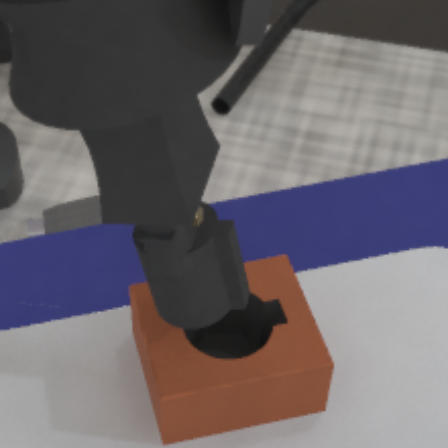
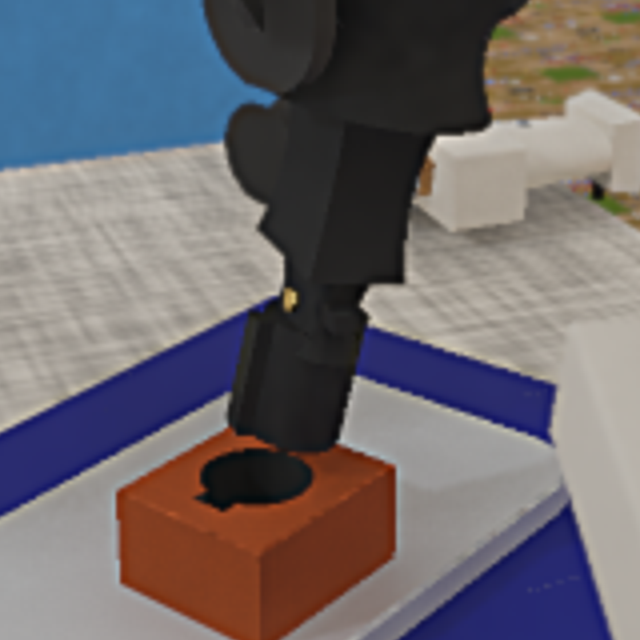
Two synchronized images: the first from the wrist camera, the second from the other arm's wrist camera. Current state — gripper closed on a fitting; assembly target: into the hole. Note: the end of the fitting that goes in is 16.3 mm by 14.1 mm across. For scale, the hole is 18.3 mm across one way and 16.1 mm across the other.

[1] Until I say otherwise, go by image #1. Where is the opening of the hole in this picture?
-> (227, 322)

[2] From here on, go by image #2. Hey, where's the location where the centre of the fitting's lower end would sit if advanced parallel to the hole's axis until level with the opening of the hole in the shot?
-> (290, 466)

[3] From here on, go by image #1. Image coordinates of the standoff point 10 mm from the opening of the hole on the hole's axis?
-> (229, 286)

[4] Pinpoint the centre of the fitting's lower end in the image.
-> (196, 299)

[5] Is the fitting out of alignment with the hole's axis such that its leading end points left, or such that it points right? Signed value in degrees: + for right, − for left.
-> 12

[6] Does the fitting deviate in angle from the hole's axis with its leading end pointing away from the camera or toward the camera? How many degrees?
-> toward, 5°

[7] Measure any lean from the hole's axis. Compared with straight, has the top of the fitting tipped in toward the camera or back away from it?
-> It has tipped 5 degrees back away from the camera.

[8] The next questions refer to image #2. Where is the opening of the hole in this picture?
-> (256, 476)

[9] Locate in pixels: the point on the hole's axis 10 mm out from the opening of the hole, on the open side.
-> (255, 411)

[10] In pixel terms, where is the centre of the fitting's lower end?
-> (289, 430)

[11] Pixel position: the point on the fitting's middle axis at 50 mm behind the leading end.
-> (366, 91)

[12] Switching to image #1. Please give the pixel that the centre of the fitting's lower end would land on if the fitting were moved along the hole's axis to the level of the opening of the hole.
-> (196, 319)

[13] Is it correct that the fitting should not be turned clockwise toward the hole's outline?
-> Yes

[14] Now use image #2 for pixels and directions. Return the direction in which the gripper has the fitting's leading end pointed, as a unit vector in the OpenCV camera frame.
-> [-0.18, 0.95, 0.27]

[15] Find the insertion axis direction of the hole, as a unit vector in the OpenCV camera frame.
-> [0.04, 0.95, 0.30]

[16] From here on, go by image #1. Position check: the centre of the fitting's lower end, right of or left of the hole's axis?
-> left

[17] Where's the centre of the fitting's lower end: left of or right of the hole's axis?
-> left

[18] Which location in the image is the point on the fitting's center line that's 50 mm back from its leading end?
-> (124, 52)
